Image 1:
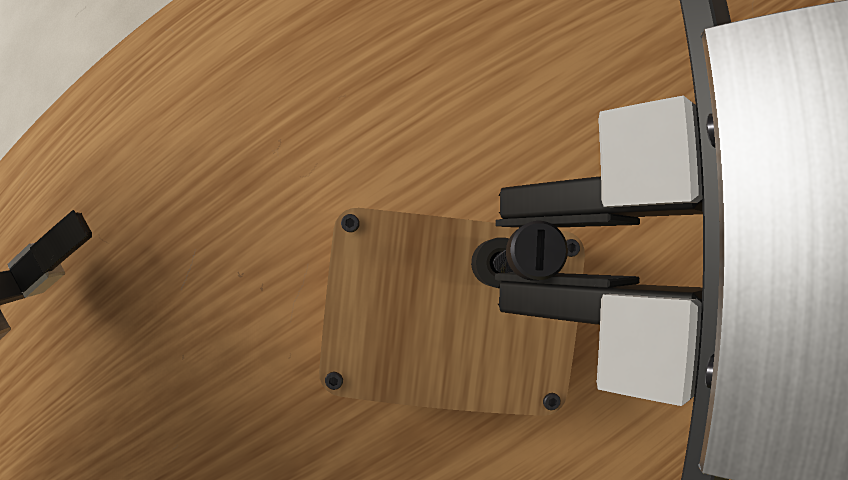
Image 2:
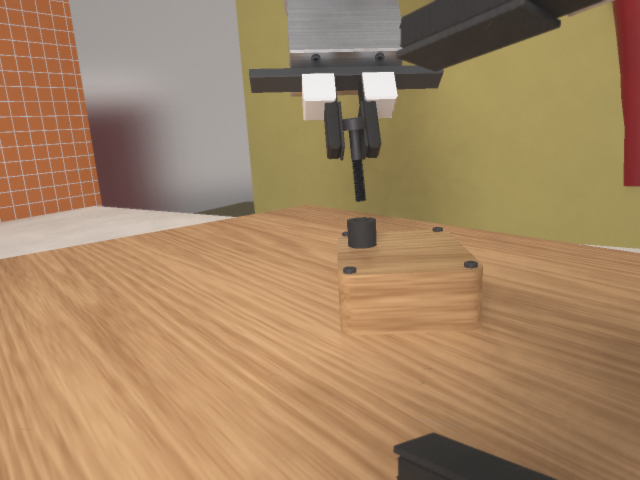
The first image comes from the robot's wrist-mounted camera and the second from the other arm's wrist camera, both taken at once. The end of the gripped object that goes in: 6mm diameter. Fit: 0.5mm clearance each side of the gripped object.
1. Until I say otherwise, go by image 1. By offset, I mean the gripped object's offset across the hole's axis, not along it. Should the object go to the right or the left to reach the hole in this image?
The right
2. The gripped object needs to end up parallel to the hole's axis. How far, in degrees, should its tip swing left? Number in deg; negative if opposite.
0
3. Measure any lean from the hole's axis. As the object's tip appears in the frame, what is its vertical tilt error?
Tip tilted down
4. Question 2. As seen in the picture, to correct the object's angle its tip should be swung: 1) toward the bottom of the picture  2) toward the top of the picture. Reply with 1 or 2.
2
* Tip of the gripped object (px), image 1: x=503, y=262
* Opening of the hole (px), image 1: x=501, y=262
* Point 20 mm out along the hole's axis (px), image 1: x=514, y=262
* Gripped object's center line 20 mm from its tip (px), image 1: x=517, y=257
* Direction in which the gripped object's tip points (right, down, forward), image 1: [0.00, 0.10, 0.99]
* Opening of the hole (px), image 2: x=361, y=219
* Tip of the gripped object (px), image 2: x=360, y=200
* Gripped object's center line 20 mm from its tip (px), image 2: x=357, y=162
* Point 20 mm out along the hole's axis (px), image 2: x=359, y=182
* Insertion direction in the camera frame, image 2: [0.06, 0.97, 0.23]
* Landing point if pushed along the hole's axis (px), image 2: x=361, y=220
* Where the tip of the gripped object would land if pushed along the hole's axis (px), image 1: x=497, y=262
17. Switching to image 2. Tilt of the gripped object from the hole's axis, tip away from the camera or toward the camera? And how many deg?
Away, 1°
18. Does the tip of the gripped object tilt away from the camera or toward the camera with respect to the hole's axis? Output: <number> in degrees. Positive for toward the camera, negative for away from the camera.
-1
